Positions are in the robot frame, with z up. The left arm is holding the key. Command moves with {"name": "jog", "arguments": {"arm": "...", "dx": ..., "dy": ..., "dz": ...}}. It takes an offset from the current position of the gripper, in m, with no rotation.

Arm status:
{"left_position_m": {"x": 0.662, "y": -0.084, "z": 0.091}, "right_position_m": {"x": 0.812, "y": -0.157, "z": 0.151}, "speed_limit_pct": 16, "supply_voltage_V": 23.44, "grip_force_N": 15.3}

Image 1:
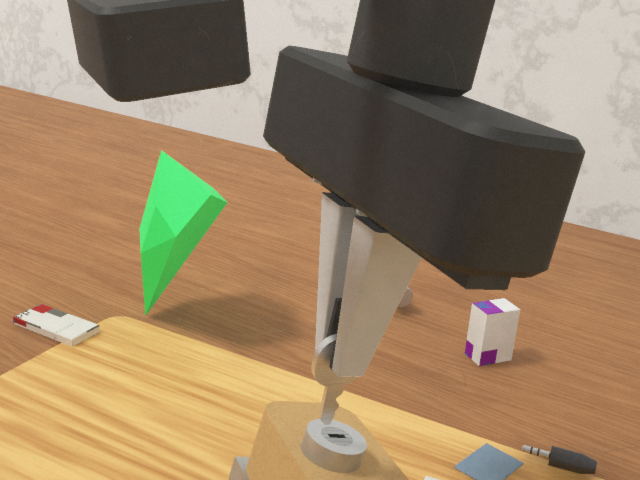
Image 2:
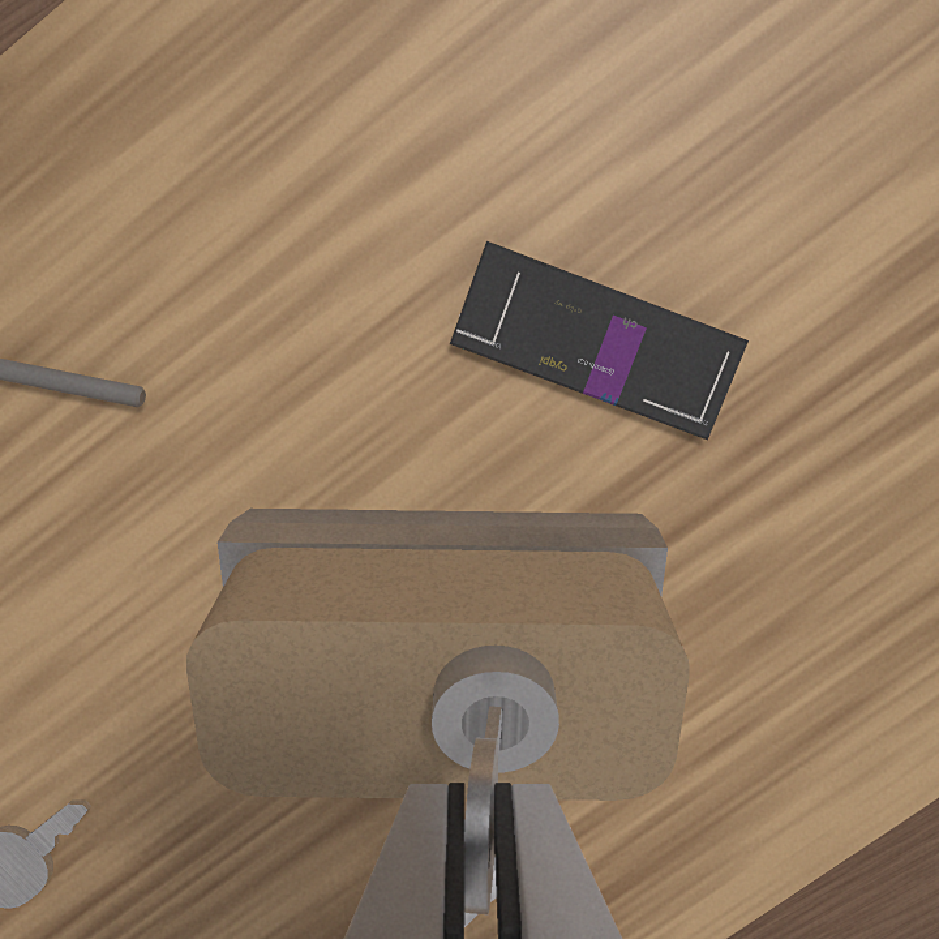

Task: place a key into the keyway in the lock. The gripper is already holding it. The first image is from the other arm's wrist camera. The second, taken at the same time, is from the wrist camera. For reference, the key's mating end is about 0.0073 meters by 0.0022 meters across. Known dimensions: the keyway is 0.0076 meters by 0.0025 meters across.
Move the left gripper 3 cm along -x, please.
{"name": "jog", "arguments": {"arm": "left", "dx": -0.030, "dy": 0.000, "dz": 0.000}}
